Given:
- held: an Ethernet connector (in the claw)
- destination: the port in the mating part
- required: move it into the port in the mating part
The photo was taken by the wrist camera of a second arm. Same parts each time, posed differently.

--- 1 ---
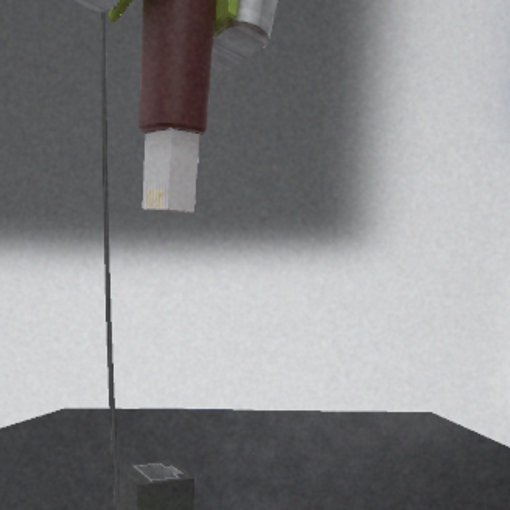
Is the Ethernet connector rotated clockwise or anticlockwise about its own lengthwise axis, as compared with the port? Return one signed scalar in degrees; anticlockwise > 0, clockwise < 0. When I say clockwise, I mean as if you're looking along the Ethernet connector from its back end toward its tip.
+7
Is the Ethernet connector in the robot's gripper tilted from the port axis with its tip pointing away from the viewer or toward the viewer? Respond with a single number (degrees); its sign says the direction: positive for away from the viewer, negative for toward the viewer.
+6
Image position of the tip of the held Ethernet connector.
(167, 211)

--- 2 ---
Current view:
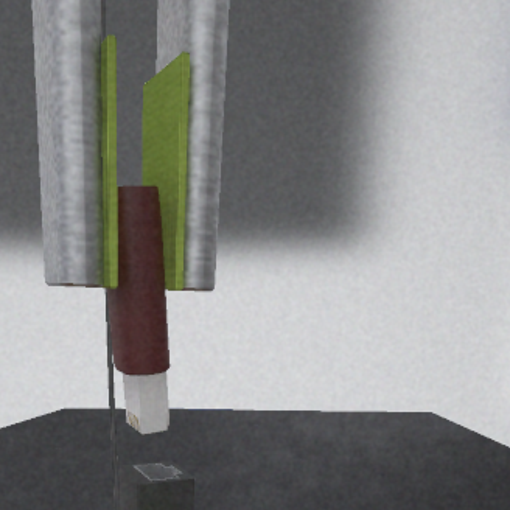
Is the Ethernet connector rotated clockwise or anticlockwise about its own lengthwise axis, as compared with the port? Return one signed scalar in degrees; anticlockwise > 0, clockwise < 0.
0
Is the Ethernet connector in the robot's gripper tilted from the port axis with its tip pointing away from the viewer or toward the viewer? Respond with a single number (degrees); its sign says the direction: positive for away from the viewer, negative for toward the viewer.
+4
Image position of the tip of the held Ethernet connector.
(146, 426)

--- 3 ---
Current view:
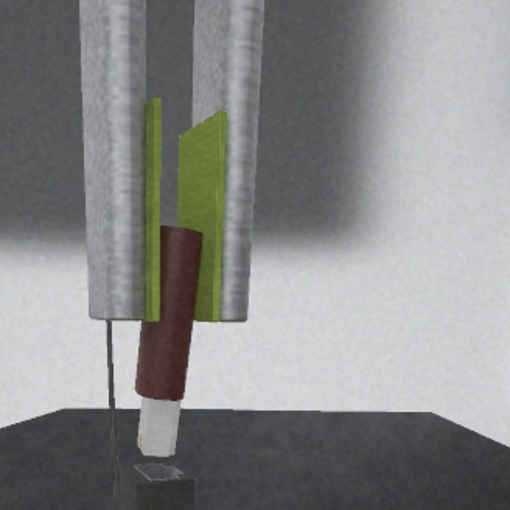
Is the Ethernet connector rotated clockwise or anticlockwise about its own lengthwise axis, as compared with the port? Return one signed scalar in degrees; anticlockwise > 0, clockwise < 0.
-12
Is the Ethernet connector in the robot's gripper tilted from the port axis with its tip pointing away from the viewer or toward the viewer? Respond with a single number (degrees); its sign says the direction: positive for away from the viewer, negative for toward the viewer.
-3
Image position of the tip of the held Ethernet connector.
(152, 451)

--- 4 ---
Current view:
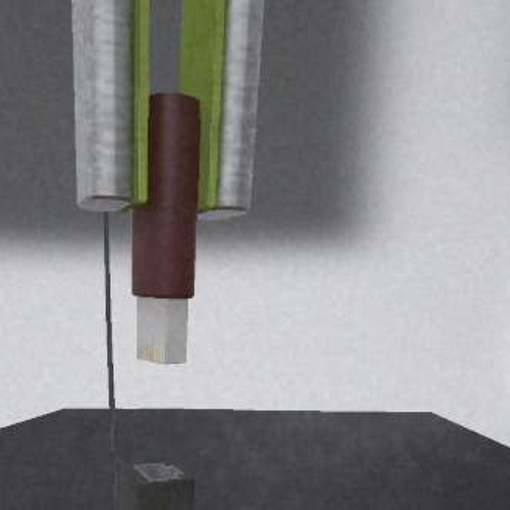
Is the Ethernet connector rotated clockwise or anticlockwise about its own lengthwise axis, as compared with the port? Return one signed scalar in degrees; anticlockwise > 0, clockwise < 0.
+14
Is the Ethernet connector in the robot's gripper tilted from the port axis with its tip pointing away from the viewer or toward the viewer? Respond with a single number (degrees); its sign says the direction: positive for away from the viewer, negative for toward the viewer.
0
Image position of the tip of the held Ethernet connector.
(161, 361)
